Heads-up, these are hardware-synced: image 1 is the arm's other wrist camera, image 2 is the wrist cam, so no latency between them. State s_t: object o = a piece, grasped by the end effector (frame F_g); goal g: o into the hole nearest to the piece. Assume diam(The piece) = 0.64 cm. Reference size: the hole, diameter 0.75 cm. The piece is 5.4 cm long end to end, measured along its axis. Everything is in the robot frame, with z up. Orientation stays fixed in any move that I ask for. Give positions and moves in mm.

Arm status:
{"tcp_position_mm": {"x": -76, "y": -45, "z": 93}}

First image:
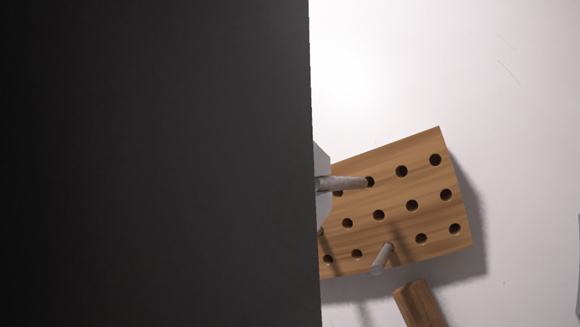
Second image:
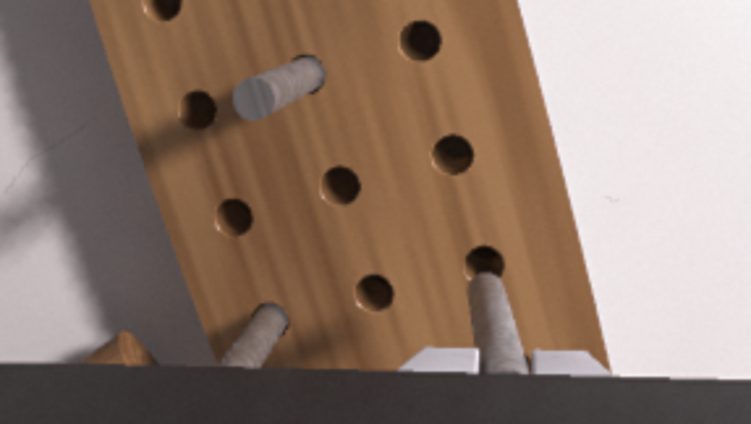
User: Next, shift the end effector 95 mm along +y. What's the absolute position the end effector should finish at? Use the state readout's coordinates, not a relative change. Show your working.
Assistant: Now at {"x": -76, "y": -45, "z": 93}
Move by {"x": 0, "y": 95, "z": 0}
x: -76 + 0 = -76
y: -45 + 95 = 50
z: 93 + 0 = 93
=> {"x": -76, "y": 50, "z": 93}
